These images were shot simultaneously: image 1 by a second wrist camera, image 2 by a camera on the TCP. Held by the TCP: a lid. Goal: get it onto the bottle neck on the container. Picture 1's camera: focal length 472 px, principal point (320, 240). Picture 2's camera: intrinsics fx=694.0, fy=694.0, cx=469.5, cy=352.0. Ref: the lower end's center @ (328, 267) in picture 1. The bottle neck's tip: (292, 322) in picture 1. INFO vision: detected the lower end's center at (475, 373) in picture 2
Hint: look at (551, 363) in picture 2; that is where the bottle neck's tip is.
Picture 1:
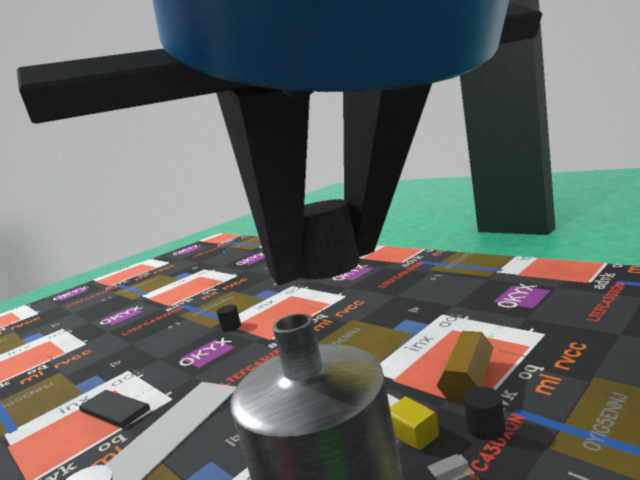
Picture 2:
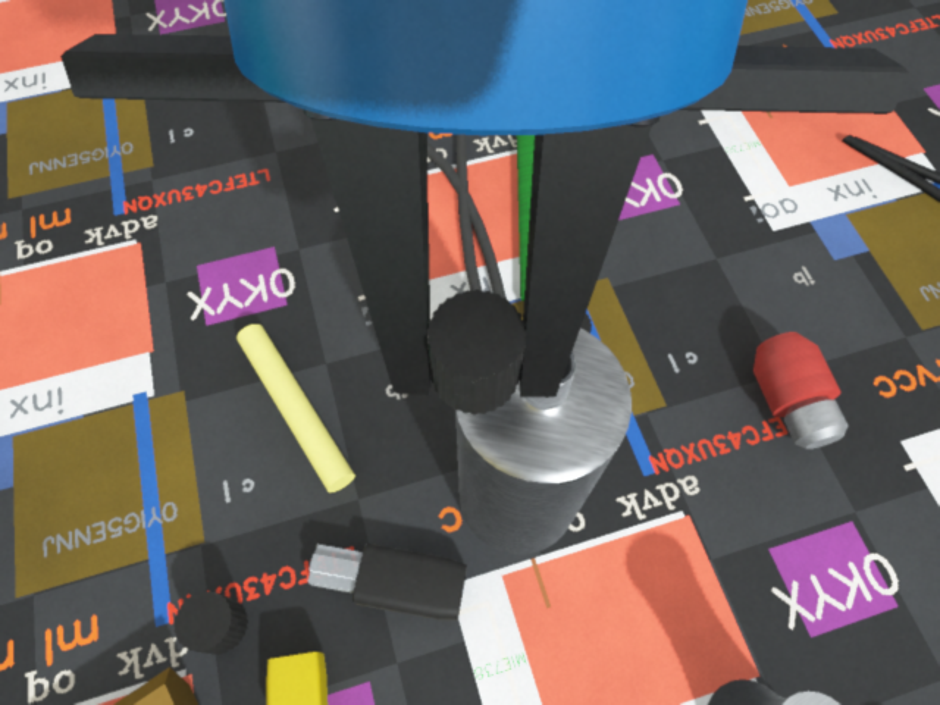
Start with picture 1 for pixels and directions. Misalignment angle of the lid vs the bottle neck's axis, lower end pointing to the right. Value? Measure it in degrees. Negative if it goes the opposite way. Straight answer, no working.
0
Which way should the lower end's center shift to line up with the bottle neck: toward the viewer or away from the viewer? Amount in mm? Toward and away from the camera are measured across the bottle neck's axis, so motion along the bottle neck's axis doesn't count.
Toward, 11 mm
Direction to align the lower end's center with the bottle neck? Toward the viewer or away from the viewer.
Toward
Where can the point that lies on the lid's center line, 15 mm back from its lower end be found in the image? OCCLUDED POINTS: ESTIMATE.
(317, 213)
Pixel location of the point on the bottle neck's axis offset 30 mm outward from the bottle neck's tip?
(264, 204)
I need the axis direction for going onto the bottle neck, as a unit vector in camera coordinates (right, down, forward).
[0.20, 0.95, 0.25]
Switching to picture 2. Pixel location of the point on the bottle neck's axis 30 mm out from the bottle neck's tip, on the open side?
(571, 285)
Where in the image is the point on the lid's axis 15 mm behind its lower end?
(476, 336)
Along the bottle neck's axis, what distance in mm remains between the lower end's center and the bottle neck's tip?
8 mm
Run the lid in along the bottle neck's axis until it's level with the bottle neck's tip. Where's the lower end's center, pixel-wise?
(474, 389)
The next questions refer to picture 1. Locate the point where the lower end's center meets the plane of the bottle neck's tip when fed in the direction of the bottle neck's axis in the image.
(334, 295)
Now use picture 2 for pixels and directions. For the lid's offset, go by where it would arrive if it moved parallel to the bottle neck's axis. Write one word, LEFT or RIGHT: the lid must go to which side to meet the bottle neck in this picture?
RIGHT
